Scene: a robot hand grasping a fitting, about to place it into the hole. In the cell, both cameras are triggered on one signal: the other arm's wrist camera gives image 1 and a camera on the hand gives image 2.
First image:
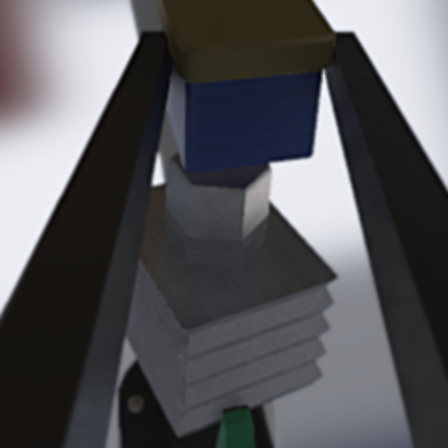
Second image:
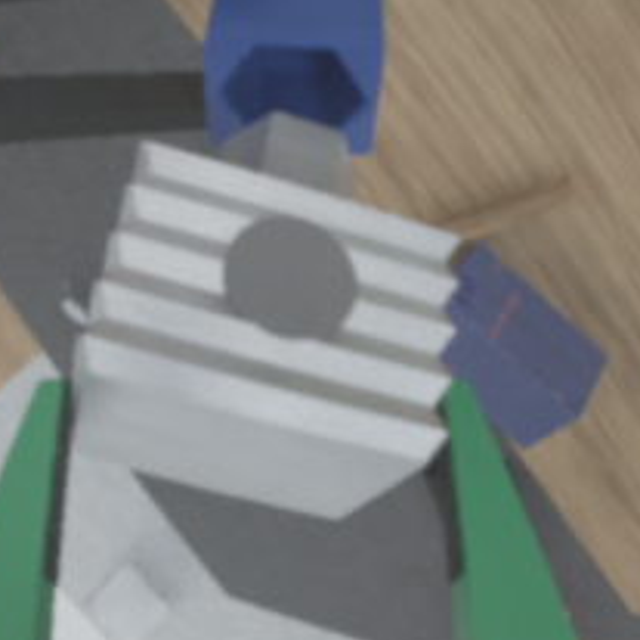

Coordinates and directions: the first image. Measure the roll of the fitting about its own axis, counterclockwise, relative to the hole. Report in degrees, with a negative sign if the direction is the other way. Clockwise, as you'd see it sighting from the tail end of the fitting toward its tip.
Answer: -14
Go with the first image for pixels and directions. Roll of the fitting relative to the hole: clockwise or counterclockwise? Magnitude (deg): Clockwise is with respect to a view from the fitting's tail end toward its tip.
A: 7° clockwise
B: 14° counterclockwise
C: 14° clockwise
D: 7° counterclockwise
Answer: C
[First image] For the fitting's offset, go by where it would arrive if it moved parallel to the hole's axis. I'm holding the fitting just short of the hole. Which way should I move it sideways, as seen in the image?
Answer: Right.
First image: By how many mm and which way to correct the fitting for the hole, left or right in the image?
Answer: 2 mm right
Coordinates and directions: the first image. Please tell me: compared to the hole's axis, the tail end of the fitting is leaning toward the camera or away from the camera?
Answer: toward
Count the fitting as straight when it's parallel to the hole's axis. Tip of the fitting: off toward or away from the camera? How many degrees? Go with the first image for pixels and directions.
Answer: Away, 6°
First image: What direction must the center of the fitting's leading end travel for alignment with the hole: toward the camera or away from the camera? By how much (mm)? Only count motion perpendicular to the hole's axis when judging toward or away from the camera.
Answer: 0 mm
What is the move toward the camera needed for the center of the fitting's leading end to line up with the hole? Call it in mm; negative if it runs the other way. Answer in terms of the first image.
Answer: 0
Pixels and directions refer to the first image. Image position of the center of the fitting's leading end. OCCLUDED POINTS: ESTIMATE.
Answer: (220, 161)
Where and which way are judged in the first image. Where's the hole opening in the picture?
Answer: (233, 119)
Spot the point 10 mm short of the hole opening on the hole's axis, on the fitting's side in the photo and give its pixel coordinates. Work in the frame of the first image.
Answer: (231, 156)
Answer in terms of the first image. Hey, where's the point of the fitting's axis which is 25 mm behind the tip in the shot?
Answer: (213, 250)
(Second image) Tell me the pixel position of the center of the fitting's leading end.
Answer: (292, 156)
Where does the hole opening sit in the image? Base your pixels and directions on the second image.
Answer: (291, 99)
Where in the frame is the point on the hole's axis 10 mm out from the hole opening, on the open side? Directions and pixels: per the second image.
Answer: (288, 139)
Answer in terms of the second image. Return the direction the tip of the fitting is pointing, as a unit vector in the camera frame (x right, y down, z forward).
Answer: [0.18, -0.83, 0.52]
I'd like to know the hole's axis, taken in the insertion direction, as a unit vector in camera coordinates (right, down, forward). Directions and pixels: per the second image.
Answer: [0.09, -0.81, 0.57]
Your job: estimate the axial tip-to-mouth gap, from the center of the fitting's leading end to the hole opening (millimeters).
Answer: 12
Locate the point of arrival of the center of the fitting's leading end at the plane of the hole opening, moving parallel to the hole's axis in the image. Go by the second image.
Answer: (296, 108)
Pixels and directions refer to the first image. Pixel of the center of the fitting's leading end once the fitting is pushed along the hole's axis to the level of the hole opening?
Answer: (222, 118)
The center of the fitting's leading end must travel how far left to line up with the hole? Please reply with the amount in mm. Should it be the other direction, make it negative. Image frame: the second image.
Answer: +1
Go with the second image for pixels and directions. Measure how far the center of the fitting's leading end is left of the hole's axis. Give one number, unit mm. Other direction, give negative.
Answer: -1
